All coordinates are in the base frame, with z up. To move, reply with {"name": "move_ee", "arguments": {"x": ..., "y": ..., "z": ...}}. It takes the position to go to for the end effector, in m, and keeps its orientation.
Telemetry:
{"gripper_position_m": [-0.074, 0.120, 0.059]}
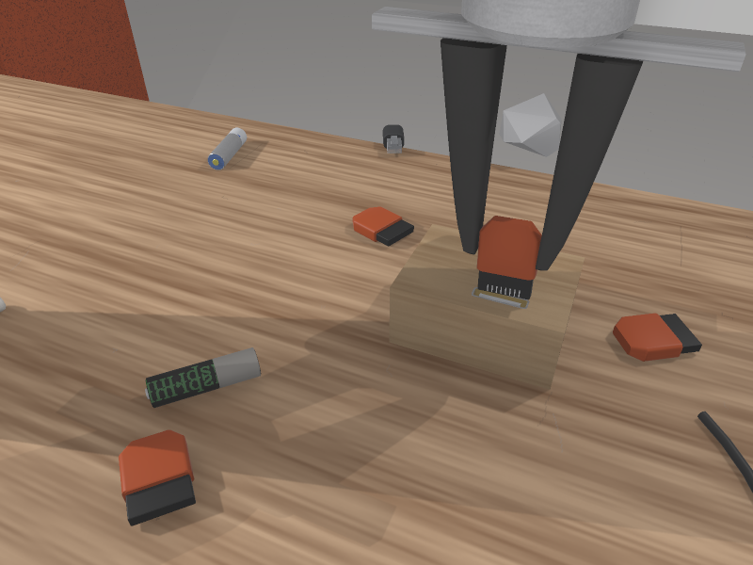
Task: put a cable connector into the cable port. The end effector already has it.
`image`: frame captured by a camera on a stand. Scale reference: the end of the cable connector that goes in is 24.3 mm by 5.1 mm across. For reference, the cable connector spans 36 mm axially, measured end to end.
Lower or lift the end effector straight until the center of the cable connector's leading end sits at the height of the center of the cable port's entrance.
{"name": "move_ee", "arguments": {"x": -0.074, "y": 0.120, "z": 0.056}}
